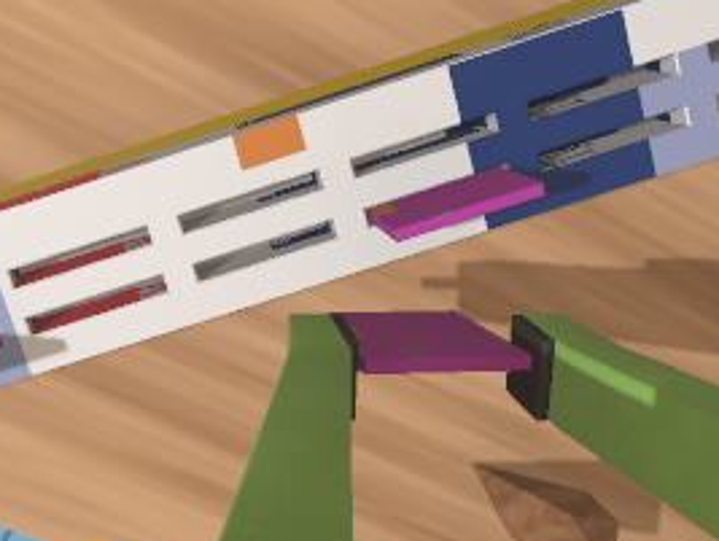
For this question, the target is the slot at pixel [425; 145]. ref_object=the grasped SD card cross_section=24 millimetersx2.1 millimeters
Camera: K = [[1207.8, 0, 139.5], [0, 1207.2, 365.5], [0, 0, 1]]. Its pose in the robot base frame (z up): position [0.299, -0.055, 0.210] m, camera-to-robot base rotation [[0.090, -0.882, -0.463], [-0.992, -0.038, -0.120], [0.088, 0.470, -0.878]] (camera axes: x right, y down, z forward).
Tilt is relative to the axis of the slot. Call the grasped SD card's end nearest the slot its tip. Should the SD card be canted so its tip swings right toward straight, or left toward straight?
Right
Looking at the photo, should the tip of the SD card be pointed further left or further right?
It should be pointed further right.
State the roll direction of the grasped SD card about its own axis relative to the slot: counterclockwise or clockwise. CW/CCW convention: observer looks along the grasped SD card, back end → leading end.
clockwise
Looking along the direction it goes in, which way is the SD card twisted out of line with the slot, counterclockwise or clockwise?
It's twisted 18° clockwise out of line.
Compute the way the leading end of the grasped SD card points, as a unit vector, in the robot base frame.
[-0.24, -0.01, -0.97]
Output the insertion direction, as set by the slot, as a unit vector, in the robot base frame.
[-0.21, -0.09, -0.97]
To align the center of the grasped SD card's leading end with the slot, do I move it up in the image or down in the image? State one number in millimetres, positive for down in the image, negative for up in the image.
-27
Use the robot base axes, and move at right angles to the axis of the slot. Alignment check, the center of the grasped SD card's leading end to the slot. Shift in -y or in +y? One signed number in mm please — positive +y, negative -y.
-7
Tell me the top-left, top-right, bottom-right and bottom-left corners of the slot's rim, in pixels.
(351, 159), (495, 112), (499, 131), (356, 178)
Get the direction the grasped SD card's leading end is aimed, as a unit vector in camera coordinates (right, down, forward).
[-0.10, -0.25, 0.96]
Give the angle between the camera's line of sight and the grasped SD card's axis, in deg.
21
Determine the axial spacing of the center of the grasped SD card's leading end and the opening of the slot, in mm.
14
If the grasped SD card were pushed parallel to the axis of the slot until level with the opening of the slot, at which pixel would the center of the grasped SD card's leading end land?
(365, 299)
